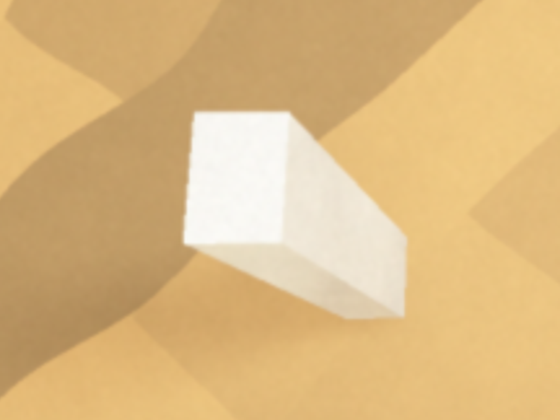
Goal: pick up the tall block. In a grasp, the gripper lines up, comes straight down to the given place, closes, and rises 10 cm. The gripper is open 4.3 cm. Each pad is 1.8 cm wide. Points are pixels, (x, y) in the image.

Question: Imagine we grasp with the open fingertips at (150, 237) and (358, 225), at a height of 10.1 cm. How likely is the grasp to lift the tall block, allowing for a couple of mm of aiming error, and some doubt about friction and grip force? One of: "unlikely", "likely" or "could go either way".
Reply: likely
